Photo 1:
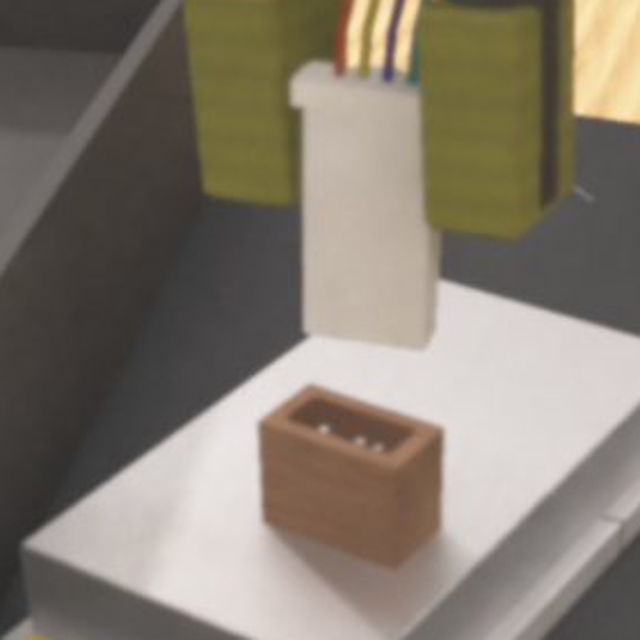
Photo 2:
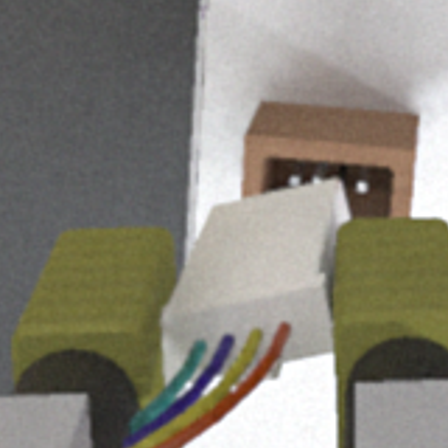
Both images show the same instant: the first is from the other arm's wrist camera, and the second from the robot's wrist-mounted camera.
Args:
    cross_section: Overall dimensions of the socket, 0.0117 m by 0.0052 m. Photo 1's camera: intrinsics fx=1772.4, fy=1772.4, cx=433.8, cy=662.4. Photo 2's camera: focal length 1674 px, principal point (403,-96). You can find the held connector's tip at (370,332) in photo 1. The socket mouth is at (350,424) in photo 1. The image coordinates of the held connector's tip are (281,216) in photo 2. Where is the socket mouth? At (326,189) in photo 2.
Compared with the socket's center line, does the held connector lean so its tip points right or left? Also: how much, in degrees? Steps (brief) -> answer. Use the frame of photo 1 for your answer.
Tip at (370,332)
20 mm back along its center line: (374,107)
If it were straight, that would be at (370,109)
The difference has a component of 4.6 px right
At about 12.4 px/mm, that's 4.6 / 12.4 = 0.4 mm
Its tail end leans asin(0.4 / 20) = 1° that way, so its tip points left
Final answer: 1° left
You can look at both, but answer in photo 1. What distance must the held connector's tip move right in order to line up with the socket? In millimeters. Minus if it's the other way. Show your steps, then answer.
Tip at (370,332), socket at (350,424)
Gap along the axis ≈ 10.7 mm
Pushed straight in, it lands at (370,438)
Its miss has a component of 19.2 px right
Scale that way ≈ 10.9 px/mm
Offset = 19.2 / 10.9 = 1.8 mm
Final answer: -1.8
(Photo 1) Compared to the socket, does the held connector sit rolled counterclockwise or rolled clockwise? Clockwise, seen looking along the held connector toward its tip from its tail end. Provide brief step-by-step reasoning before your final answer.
Across its tip, its midline runs from (309,324) to (431,341)
Matched to the socket, that would run from (317,316) to (423,349)
So it's rolled about 18° counterclockwise
Final answer: counterclockwise
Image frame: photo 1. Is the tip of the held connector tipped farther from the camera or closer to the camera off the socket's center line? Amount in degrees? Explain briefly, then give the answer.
Tip at (370,332)
20 mm back along its center line: (374,107)
If it were straight, that would be at (370,109)
The difference has a component of 2.8 px farther from the camera
At about 4.7 px/mm, that's 2.8 / 4.7 = 0.6 mm
Its tail end leans asin(0.6 / 20) = 2° that way, so its tip points closer to the camera
Final answer: 2° closer
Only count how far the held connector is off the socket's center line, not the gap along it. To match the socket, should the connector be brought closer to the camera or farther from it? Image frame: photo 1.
Farther
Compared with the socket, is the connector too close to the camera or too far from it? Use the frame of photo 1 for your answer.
Too close
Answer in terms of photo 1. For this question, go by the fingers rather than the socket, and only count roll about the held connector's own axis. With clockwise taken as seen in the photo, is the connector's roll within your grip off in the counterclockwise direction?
Yes
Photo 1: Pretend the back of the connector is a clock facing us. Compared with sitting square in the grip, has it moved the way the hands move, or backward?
It has moved backward, 12°.
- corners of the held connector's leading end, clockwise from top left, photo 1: (316,313), (437,330), (425,353), (302,335)
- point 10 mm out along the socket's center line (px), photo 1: (350,326)
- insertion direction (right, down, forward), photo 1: [-0.02, 0.78, 0.62]
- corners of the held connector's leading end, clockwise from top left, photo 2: (209,204), (340,176), (353,228), (223,255)
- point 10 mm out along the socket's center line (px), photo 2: (315,229)
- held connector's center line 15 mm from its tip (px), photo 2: (256,292)
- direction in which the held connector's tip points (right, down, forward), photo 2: [0.05, -0.19, 0.98]
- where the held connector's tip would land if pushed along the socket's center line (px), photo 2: (295,175)
